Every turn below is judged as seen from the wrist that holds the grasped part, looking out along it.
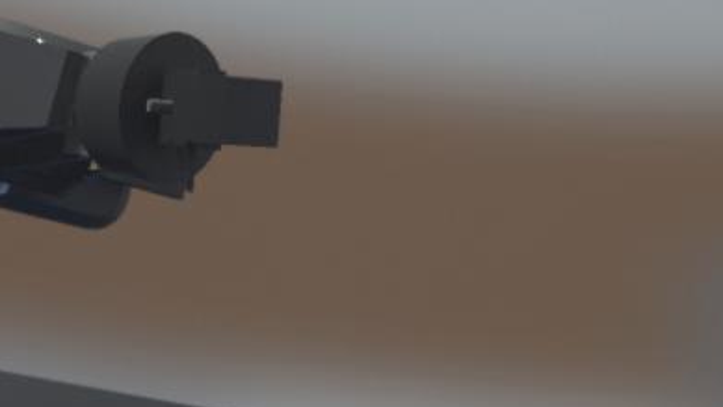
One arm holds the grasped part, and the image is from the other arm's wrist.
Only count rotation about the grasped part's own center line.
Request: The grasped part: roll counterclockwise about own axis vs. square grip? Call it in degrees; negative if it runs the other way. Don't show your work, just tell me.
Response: -11
